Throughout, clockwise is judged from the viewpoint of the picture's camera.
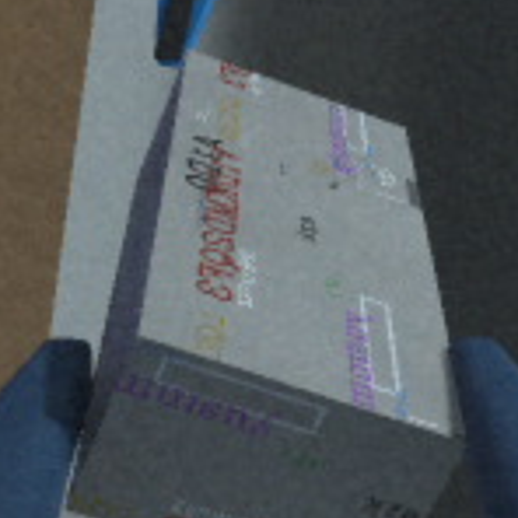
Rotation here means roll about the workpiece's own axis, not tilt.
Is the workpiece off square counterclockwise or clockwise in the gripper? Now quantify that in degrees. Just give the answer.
clockwise, 21°
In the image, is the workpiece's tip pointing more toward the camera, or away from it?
away
